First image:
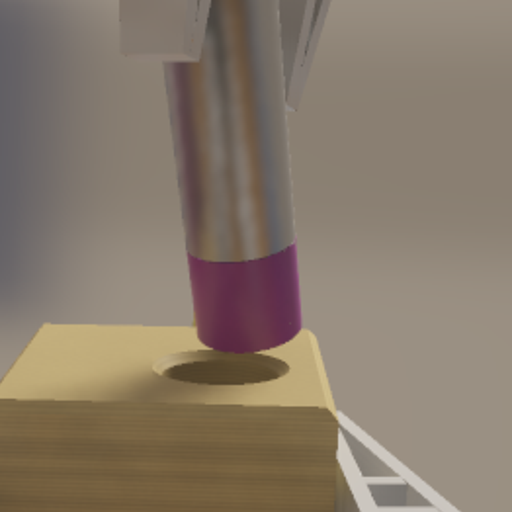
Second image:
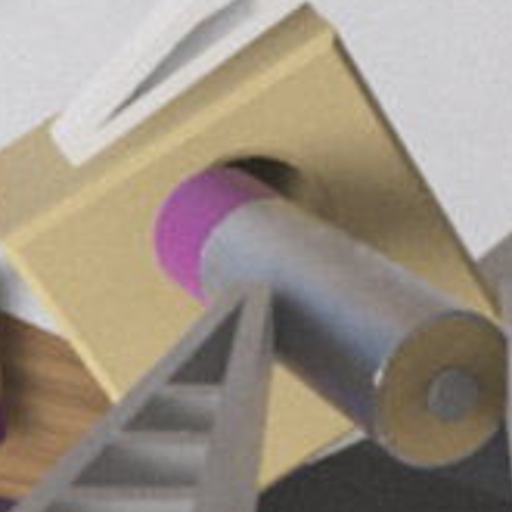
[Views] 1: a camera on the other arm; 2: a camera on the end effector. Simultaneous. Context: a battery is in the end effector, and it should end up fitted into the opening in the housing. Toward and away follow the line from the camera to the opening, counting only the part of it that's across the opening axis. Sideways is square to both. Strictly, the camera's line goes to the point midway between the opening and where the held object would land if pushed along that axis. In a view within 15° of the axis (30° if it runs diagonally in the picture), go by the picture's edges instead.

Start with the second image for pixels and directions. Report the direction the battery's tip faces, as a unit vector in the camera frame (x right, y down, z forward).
[-0.45, -0.29, 0.84]

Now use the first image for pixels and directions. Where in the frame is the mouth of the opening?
[220, 366]

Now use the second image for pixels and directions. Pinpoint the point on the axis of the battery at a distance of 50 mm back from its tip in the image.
[447, 391]

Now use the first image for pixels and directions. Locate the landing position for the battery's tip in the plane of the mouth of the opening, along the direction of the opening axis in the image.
[248, 359]

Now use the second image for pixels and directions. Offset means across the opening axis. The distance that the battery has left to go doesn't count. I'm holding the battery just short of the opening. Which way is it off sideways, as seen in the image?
Left.

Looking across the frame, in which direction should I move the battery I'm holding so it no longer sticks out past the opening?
To the right.

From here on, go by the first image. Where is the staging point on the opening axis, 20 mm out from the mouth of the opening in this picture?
[224, 215]

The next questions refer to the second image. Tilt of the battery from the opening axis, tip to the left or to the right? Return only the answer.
Left

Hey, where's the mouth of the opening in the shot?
[256, 226]

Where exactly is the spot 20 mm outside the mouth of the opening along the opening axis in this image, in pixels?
[291, 286]

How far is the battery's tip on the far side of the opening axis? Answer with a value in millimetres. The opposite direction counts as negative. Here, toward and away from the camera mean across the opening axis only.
-3.4

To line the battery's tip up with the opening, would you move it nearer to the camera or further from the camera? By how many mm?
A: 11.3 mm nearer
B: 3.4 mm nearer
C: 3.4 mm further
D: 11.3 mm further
C

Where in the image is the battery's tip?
[214, 230]

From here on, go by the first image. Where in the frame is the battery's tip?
[249, 331]

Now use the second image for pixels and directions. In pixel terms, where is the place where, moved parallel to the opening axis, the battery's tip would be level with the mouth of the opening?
[208, 219]

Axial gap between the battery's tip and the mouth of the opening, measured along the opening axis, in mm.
4.0 mm

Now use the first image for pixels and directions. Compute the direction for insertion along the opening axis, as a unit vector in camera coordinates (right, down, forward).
[0.00, 0.95, 0.31]
